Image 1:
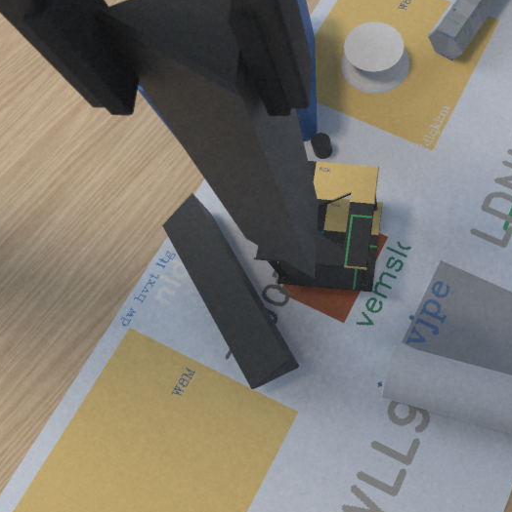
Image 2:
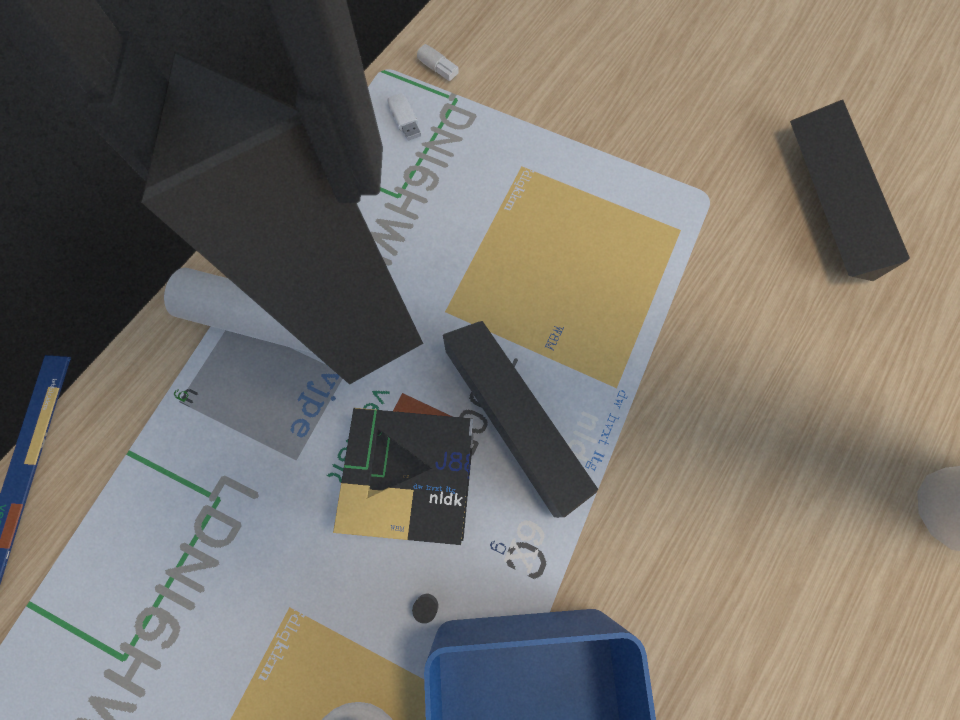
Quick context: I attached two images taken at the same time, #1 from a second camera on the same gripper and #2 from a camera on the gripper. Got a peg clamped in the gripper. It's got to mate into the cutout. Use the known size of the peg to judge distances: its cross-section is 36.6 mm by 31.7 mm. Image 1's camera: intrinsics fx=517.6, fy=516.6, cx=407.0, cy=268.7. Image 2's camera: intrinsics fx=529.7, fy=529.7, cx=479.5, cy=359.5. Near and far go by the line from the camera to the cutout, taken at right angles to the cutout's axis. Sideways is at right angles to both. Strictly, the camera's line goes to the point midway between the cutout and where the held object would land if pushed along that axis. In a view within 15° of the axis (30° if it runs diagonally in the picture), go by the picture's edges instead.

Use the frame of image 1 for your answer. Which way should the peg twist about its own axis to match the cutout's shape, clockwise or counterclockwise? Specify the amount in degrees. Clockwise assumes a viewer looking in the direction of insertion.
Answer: 5 deg clockwise
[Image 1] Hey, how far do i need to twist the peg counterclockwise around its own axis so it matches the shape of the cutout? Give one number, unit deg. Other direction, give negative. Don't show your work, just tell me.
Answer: -5
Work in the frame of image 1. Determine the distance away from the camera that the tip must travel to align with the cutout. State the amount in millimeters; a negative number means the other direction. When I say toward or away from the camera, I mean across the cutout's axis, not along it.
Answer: 38.4
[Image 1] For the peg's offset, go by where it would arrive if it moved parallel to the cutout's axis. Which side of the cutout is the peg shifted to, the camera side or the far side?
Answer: The camera side, 38.4 mm.
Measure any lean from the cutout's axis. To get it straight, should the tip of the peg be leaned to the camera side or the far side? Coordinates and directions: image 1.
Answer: Lean it 2° to the camera side.
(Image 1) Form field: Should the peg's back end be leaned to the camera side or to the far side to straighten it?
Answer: The back end should be leaned 2° to the far side.
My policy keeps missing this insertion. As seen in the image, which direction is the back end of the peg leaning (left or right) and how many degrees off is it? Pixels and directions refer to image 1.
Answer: Right, 3 degrees
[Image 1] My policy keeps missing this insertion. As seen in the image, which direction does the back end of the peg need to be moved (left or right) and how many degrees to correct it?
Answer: Left, 3 degrees
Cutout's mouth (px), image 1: [329, 218]
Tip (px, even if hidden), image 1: [293, 240]
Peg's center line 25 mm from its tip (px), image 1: [284, 220]
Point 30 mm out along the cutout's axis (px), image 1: [322, 198]
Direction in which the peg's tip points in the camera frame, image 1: [-0.07, 0.28, 0.96]
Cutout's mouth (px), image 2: [391, 464]
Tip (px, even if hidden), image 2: [376, 345]
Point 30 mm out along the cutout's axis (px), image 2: [382, 458]
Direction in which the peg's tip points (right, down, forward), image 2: [0.05, 0.30, 0.95]
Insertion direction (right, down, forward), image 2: [-0.01, 0.29, 0.96]
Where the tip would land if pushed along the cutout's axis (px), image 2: [401, 388]
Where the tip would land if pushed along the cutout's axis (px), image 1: [320, 286]
